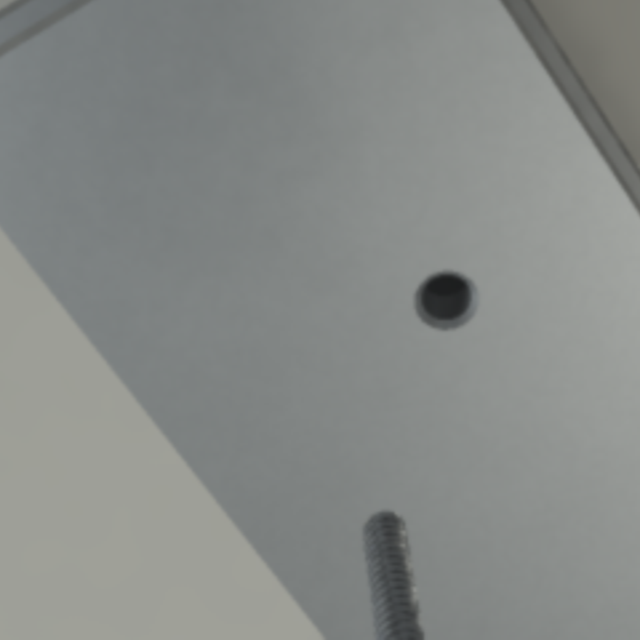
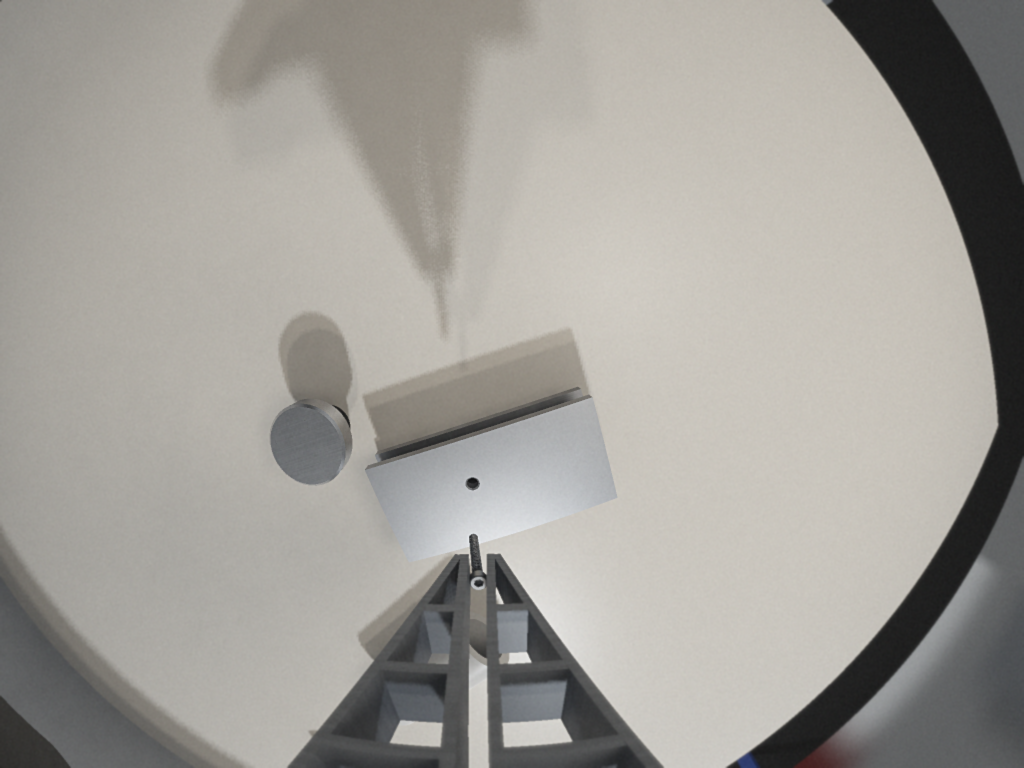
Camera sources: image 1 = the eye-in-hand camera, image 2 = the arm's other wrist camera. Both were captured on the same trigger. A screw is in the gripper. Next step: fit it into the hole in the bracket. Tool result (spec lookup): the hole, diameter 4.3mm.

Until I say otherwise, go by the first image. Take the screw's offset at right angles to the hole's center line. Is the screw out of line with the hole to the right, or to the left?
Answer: left

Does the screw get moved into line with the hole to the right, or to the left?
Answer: right

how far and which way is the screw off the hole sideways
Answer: 5 mm left

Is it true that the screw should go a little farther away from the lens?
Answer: No

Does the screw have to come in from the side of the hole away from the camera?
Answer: Yes

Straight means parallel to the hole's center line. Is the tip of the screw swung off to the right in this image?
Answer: No.
